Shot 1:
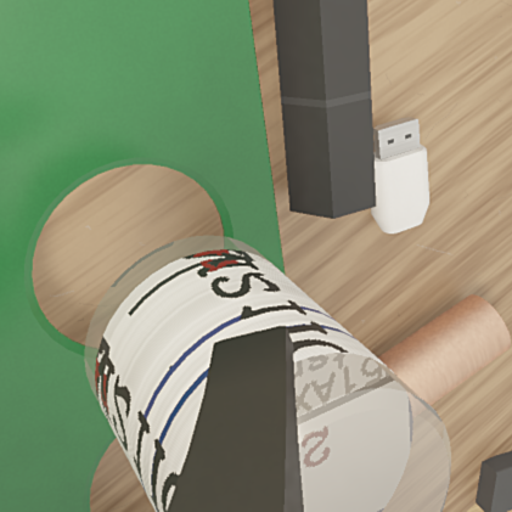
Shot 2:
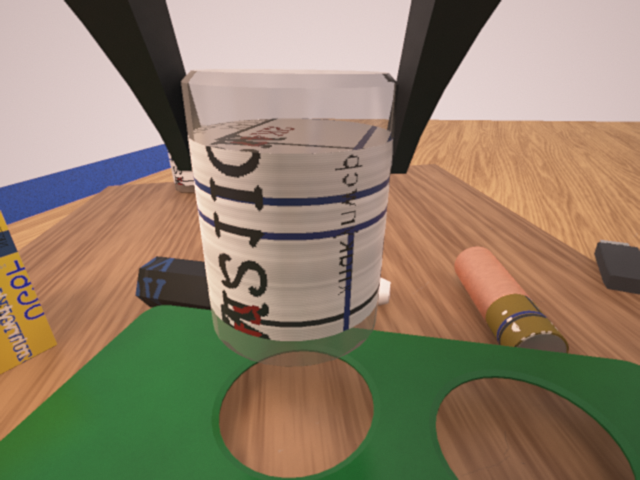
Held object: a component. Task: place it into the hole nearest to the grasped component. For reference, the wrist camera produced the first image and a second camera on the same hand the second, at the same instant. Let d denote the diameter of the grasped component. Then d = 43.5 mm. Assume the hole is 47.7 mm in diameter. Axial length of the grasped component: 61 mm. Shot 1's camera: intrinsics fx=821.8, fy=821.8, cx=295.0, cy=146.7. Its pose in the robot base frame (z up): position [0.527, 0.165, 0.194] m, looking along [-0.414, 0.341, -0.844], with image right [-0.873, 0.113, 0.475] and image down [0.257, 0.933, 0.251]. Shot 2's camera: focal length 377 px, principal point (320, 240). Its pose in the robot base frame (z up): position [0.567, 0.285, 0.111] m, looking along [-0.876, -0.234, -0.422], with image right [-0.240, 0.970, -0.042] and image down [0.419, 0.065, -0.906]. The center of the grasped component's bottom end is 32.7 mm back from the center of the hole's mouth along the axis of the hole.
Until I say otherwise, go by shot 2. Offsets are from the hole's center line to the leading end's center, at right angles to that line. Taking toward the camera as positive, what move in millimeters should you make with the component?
-0.8 mm
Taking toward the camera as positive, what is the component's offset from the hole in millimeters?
0.8 mm
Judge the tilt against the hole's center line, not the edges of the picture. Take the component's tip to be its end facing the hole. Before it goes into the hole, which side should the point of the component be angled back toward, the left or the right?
It should be angled back toward the right.
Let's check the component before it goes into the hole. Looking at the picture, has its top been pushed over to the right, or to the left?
Right
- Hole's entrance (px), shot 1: (135, 261)
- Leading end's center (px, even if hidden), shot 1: (186, 329)
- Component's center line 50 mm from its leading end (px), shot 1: (306, 482)
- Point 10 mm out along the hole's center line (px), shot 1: (148, 277)
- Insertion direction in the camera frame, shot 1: [-0.47, -0.25, 0.84]
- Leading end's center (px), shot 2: (295, 314)
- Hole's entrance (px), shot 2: (296, 399)
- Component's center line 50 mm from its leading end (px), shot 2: (292, 124)
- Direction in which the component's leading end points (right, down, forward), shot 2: [-0.01, 0.90, 0.43]
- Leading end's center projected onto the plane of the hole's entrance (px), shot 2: (303, 401)
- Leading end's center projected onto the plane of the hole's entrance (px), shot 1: (136, 269)
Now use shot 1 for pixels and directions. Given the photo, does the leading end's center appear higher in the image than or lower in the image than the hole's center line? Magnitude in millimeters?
Lower, 2.2 mm
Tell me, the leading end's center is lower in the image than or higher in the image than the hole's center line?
Lower
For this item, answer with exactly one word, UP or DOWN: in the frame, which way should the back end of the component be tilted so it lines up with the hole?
UP
